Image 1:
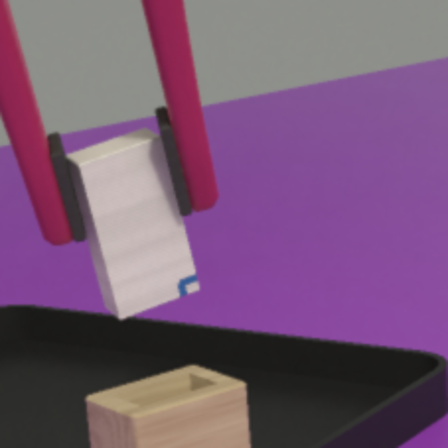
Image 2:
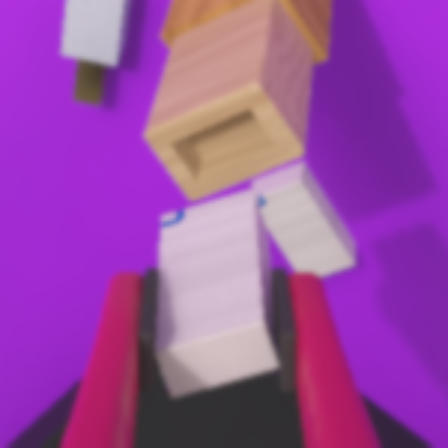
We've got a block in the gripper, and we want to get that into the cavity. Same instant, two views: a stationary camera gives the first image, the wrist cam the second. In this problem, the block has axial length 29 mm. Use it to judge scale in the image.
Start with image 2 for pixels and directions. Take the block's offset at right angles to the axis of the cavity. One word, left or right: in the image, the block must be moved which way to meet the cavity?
left
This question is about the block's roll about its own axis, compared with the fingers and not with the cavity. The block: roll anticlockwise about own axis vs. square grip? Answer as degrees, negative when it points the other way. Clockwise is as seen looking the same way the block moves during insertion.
18.4
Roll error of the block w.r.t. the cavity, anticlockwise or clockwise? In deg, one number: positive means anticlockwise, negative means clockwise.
-13.7
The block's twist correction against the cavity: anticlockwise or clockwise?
The twist correction is anticlockwise.
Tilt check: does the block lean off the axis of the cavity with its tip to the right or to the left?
left
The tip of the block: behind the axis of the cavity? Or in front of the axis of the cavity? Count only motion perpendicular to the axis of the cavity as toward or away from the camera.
behind
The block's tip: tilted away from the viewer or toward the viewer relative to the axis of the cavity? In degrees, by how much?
8.3° away
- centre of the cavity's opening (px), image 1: (165, 389)
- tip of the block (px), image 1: (152, 299)
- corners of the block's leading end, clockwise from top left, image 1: (105, 308), (183, 278), (200, 290), (120, 320)
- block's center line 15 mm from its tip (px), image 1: (132, 220)
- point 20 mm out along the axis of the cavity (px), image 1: (156, 279)
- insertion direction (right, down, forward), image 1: [0.08, 0.96, 0.28]
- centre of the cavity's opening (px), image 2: (223, 145)
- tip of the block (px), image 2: (214, 221)
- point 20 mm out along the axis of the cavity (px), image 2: (205, 231)
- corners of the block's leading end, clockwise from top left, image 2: (162, 215), (252, 188), (267, 227), (176, 254)
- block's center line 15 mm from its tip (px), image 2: (215, 288)
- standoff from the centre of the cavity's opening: 16.0 mm
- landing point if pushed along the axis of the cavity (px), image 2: (227, 153)
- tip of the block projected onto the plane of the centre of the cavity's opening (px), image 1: (160, 387)
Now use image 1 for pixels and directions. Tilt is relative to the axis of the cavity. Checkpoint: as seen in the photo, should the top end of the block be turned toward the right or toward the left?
right
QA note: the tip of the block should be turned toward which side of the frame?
Left
